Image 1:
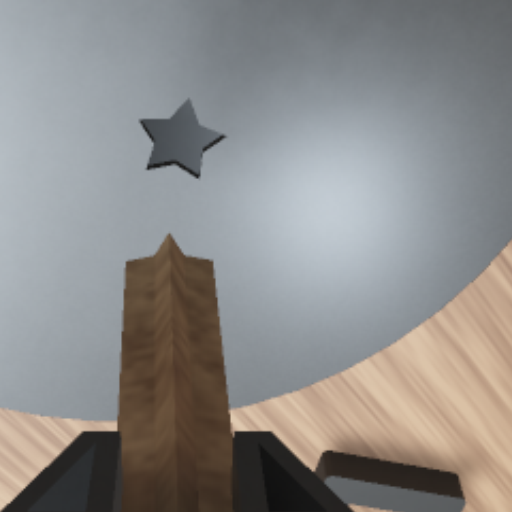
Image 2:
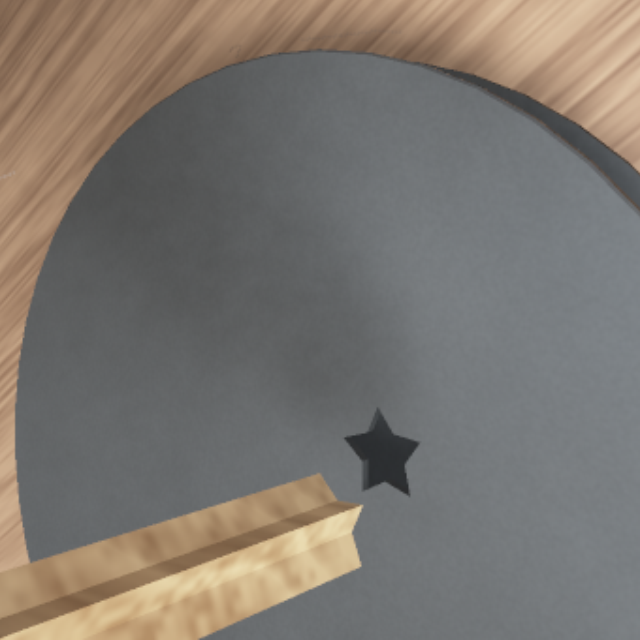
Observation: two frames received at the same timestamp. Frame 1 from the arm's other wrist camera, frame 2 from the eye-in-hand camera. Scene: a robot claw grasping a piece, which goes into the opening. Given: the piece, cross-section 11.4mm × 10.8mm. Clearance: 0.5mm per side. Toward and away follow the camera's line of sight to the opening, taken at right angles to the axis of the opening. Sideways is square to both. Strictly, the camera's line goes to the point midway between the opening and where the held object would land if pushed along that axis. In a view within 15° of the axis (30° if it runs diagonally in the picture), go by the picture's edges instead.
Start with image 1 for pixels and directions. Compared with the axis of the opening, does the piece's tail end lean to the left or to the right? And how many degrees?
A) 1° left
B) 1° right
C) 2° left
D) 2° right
D

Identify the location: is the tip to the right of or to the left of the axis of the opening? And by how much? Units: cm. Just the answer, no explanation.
left, 0.09 cm

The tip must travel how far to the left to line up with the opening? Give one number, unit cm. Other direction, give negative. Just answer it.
-0.09

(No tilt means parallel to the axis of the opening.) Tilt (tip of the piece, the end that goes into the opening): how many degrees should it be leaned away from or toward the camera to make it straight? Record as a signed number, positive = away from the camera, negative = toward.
-5°

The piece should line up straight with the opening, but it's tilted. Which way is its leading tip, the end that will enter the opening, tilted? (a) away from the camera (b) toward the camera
a

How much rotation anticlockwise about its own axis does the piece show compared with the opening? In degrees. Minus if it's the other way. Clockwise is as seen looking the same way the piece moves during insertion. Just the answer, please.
11

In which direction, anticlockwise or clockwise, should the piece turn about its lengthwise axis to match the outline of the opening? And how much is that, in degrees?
clockwise, 11°

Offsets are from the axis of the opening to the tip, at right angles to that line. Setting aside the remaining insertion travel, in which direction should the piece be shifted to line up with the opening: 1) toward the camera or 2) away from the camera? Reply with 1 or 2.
1

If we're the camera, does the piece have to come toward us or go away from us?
toward us
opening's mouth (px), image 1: (180, 141)
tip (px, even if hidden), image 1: (169, 271)
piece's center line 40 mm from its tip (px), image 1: (174, 454)
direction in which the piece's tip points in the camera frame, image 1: [-0.02, -0.51, 0.86]
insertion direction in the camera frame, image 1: [0.01, -0.59, 0.81]
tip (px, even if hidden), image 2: (333, 523)
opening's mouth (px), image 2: (382, 454)
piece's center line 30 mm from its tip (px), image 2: (126, 601)
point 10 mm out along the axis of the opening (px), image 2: (342, 472)
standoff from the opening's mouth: 2.30 cm
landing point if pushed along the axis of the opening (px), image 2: (429, 473)
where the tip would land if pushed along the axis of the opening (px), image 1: (172, 189)

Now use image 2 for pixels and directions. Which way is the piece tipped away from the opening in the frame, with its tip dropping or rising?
dropping

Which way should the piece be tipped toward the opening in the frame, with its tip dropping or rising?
rising
